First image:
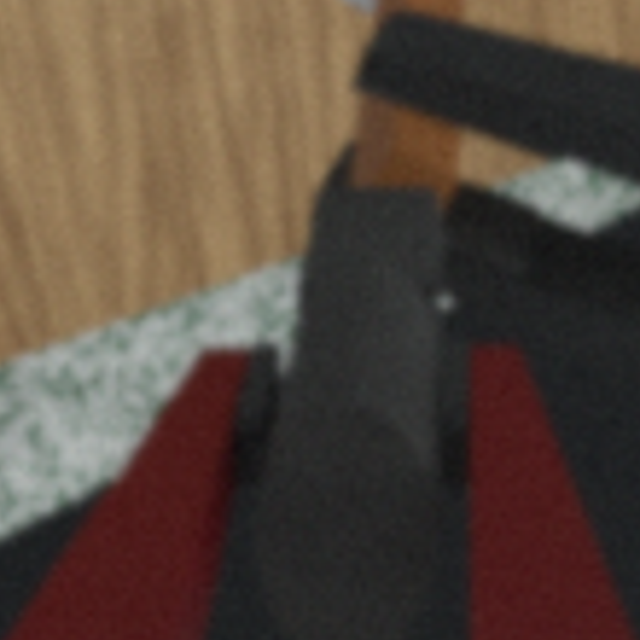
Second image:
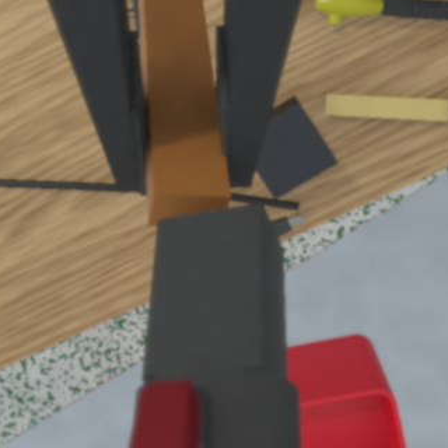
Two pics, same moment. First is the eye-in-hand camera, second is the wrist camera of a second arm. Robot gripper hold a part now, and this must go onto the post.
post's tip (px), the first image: (401, 208)
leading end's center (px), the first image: (377, 262)
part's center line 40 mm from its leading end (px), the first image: (354, 471)
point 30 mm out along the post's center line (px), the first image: (386, 388)
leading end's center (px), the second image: (220, 234)
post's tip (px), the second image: (188, 211)
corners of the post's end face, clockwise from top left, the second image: (153, 193), (230, 197), (222, 229), (148, 226)
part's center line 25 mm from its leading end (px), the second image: (214, 413)
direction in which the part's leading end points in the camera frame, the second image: [0.13, -0.71, 0.70]
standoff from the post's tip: 4 mm
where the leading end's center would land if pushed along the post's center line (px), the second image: (218, 214)
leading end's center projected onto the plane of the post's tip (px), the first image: (379, 243)

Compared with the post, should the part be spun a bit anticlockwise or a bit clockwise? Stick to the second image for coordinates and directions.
clockwise

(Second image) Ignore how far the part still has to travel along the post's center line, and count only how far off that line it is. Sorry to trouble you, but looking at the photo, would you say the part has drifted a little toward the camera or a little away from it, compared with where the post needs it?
away

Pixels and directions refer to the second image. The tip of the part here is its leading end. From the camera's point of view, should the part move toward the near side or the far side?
Toward the near side.

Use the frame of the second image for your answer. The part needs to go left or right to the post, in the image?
Left

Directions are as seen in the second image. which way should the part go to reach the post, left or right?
left

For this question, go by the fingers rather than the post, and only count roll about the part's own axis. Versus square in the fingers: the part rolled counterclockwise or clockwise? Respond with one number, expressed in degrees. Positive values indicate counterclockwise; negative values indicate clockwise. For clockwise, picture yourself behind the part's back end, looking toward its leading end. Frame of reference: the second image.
0
